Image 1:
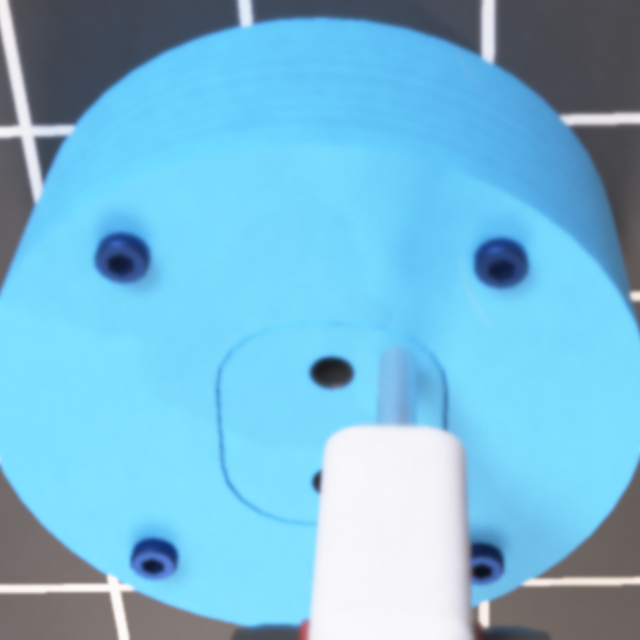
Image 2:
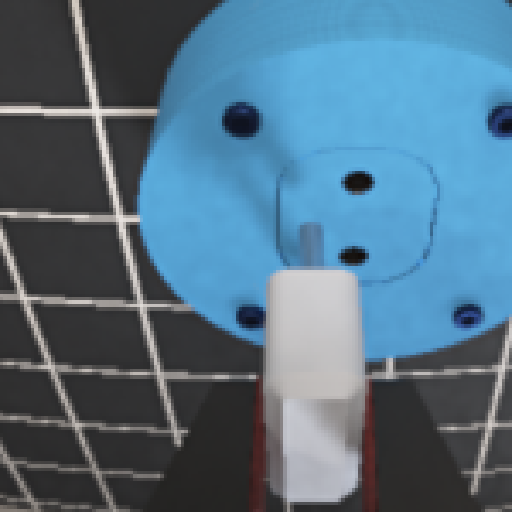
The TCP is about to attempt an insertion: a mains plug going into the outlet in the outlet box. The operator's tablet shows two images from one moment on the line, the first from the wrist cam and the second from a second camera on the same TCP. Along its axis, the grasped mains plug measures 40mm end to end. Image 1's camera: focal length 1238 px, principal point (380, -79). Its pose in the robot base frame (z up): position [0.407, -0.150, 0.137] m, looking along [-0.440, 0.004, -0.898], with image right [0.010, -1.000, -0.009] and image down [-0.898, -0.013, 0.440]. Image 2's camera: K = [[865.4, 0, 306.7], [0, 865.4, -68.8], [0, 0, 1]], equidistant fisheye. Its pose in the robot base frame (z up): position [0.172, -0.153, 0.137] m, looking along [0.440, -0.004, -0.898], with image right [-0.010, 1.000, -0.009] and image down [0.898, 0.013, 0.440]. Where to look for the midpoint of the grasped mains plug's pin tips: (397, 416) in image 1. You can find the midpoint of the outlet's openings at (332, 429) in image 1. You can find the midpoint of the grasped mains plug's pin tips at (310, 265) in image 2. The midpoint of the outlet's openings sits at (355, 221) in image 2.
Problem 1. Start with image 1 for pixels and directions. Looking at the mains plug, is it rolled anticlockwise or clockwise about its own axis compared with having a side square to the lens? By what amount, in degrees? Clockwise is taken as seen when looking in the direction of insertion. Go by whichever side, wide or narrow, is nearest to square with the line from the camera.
0°

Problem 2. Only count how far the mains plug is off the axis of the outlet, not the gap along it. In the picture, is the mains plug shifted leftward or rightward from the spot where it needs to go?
It's shifted rightward.

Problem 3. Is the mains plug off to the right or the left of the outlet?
It's off to the right.

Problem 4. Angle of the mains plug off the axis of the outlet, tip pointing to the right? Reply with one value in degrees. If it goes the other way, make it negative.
1

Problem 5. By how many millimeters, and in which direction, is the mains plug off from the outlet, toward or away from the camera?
7.3 mm toward the camera

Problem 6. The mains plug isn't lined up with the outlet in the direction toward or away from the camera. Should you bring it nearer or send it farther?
Farther

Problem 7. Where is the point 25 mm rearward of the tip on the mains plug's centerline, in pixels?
(392, 617)

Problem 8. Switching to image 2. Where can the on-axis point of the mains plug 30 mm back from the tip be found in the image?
(313, 402)

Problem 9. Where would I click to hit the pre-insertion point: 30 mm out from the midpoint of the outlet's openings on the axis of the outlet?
(362, 356)

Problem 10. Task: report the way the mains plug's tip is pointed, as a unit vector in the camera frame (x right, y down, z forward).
[-0.01, -0.43, 0.90]

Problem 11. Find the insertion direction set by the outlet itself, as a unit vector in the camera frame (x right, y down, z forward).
[0.01, -0.44, 0.90]

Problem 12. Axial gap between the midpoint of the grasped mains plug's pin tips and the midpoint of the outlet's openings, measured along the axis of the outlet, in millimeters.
4.4 mm

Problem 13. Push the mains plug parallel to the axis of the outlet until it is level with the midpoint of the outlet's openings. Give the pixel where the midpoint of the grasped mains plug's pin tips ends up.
(311, 247)

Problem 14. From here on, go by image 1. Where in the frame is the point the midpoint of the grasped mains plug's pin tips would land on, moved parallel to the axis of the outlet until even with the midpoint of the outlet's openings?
(396, 388)

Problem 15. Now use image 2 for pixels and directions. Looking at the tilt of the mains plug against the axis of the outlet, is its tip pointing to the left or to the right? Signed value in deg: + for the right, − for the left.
-1

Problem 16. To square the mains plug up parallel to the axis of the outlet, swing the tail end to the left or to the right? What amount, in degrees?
Left, 1°
